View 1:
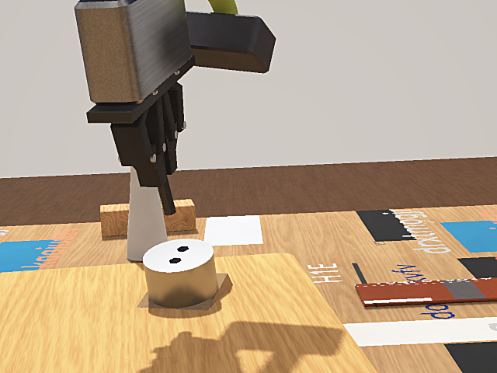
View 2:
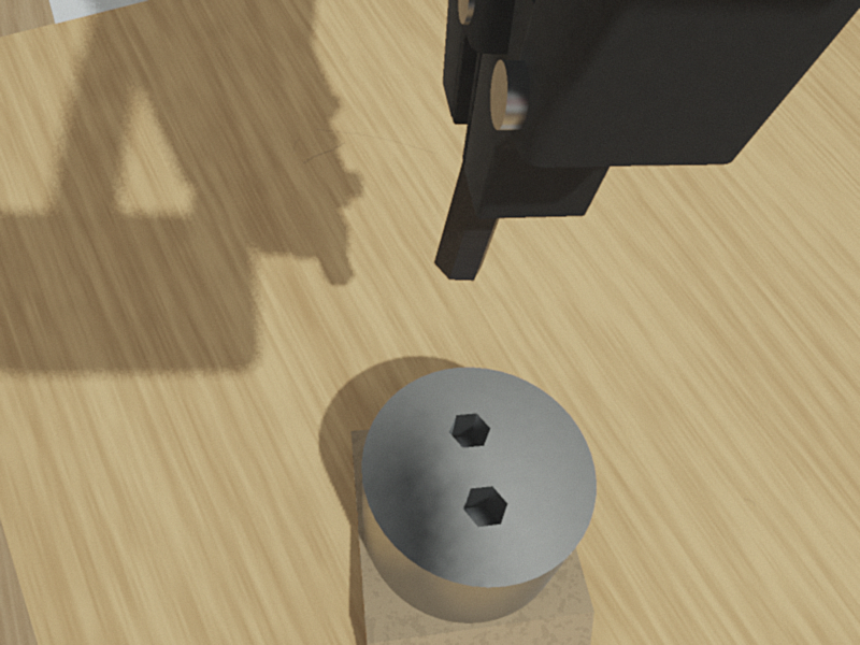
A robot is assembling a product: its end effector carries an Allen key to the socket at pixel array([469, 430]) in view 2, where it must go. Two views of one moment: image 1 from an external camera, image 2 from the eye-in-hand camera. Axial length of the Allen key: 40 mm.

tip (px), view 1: [170, 213]
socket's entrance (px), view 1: [175, 260]
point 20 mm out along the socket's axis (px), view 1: [170, 229]
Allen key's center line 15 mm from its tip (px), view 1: [164, 188]
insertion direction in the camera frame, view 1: [0.10, 0.91, 0.39]
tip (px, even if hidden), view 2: [457, 266]
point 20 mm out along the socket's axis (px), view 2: [486, 369]
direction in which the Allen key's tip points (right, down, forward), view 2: [-0.19, 0.61, 0.77]
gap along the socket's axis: 35 mm
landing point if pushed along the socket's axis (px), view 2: [436, 391]
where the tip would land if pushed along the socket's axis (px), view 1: [178, 268]
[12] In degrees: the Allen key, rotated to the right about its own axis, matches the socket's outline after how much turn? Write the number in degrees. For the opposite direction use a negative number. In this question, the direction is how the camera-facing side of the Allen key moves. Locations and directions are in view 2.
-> 1
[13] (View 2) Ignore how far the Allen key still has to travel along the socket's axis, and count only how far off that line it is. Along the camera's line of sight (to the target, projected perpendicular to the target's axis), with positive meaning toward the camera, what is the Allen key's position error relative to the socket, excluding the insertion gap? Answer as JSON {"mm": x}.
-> {"mm": -7}
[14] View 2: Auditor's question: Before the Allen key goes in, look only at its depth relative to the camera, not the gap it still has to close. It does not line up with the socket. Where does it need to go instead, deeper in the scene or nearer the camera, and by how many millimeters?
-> Nearer the camera, 7 mm
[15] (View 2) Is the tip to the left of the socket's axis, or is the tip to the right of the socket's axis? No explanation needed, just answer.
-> left
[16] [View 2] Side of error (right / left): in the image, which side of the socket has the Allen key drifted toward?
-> Left
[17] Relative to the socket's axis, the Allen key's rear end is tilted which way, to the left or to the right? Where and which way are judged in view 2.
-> right
